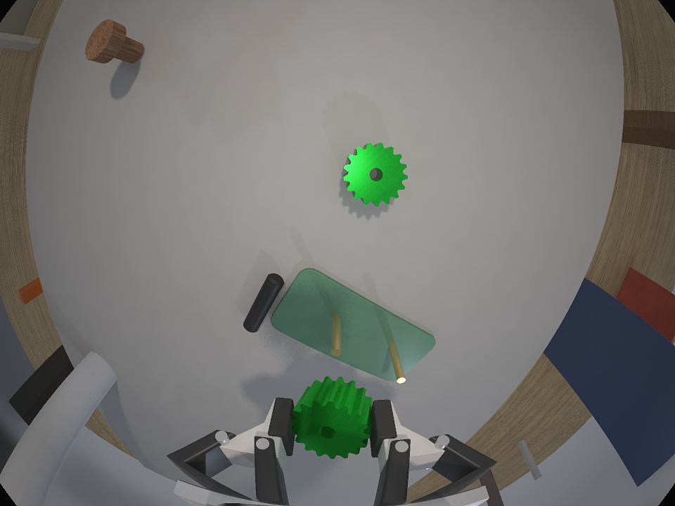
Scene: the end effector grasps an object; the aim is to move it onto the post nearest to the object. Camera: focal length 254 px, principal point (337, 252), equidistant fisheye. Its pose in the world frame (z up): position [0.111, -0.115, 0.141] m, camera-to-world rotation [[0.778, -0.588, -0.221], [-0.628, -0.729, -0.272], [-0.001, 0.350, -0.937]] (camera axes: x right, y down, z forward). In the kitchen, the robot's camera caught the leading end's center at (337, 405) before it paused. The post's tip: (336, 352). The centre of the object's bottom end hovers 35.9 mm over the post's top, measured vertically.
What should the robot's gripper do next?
Swing the object's tail end 12° right and 19° away from the camera, pivoting on its leading end. Shift the object 1 mm left. Then push it straight on.
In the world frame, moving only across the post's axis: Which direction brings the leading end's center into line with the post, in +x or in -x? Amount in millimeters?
-x, 1 mm
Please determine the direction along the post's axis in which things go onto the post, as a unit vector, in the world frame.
[0.00, 0.00, -1.00]
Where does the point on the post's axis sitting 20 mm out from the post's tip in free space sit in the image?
(335, 380)
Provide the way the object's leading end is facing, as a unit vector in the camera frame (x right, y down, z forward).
[0.20, -0.03, 0.98]
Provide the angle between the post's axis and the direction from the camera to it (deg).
43°
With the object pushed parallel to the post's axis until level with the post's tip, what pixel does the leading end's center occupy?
(337, 352)
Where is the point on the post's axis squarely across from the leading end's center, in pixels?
(335, 406)
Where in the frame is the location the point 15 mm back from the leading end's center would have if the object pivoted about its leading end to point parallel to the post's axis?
(337, 434)
